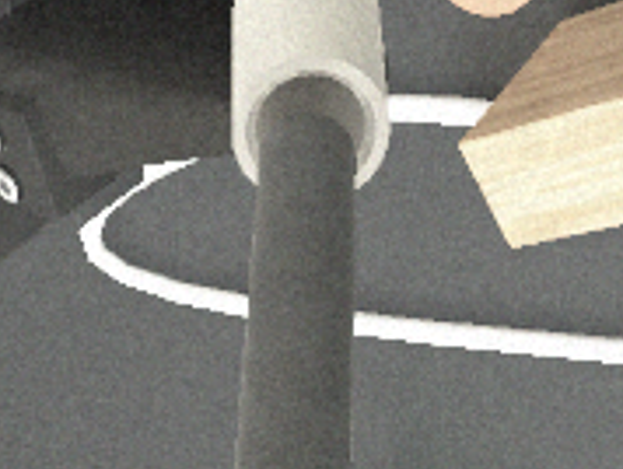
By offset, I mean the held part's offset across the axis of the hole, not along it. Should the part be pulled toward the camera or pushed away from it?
pulled
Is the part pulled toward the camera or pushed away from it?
pushed
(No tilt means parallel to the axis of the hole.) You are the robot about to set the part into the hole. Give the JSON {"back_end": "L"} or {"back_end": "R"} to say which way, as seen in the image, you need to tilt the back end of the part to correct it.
{"back_end": "R"}
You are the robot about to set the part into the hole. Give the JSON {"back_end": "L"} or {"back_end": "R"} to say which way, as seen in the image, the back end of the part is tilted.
{"back_end": "L"}
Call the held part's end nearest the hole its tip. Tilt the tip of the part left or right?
Left
